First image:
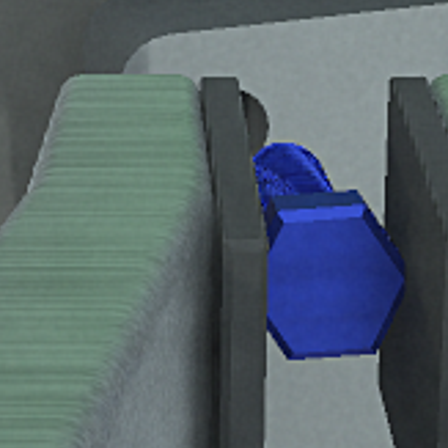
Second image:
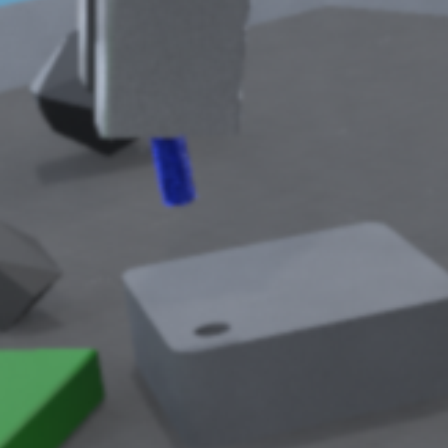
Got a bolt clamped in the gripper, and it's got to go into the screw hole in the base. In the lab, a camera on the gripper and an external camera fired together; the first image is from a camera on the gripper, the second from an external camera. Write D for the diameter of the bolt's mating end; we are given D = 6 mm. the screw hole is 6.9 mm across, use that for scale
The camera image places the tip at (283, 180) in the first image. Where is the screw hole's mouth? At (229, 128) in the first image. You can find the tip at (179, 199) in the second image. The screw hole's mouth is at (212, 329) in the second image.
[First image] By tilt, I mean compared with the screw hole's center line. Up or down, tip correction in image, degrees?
Up 3°

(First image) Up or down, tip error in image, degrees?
Down 3°

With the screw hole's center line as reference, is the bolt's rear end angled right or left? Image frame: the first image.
left

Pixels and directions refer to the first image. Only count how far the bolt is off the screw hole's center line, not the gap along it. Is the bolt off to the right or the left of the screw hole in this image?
The left

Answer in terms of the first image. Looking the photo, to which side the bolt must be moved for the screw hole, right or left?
Right

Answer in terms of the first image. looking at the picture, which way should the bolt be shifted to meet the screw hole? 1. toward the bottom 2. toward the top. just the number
1

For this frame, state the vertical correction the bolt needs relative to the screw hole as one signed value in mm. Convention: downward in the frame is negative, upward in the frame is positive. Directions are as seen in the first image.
-3 mm
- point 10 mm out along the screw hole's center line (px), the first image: (257, 159)
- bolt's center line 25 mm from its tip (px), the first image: (320, 267)
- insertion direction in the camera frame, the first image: [-0.15, -0.13, 0.98]
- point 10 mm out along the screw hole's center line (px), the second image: (204, 276)
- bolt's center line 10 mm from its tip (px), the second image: (169, 146)
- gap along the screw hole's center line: 25 mm
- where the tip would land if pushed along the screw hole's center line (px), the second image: (199, 335)
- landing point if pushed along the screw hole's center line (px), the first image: (209, 99)
